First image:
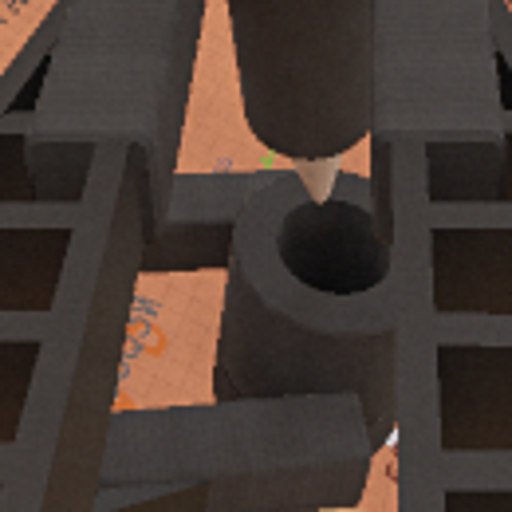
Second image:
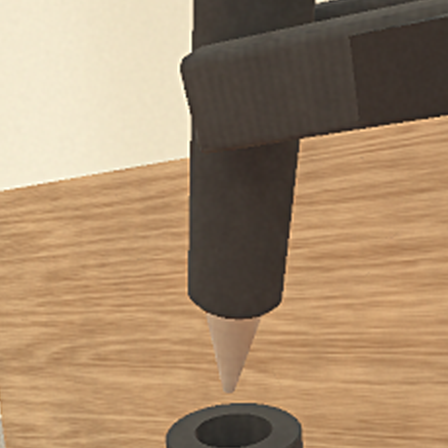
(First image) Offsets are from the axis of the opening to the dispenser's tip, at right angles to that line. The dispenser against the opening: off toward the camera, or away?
toward the camera
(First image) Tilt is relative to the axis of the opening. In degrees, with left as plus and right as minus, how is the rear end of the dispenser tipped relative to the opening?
+9°
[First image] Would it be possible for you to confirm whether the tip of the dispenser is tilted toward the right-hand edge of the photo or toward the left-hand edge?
It is tilted toward the right-hand edge.
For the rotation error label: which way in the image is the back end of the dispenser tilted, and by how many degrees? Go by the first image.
Left, 9°
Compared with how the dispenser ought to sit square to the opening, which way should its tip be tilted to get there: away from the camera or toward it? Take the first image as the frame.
Toward it
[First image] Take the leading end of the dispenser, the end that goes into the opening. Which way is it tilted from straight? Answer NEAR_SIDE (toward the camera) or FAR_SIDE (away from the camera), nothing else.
FAR_SIDE
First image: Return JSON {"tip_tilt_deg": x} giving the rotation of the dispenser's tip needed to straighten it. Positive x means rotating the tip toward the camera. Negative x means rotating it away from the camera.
{"tip_tilt_deg": 12}
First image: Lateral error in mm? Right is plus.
-3 mm
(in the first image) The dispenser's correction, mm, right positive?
3 mm
